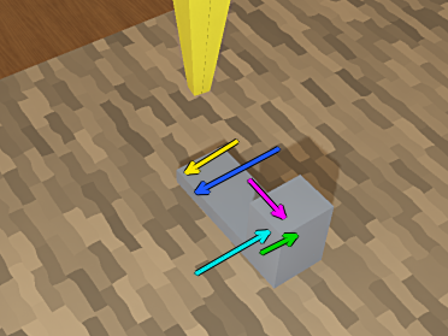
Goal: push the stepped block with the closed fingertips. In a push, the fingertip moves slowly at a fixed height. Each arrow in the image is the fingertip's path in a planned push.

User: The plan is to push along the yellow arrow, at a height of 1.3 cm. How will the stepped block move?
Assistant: It slides, and turns counterclockwise by about 25° (seen from above).
